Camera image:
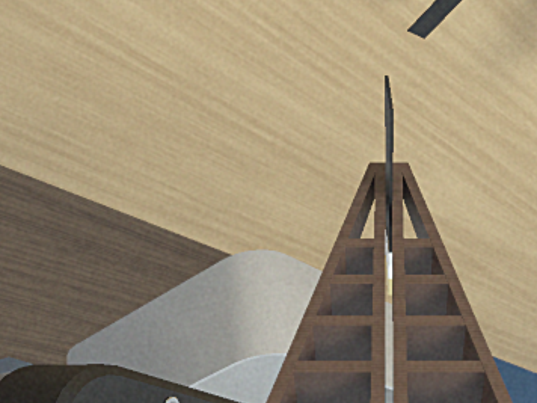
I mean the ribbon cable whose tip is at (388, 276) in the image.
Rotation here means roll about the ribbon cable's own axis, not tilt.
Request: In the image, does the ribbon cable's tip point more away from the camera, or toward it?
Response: Away
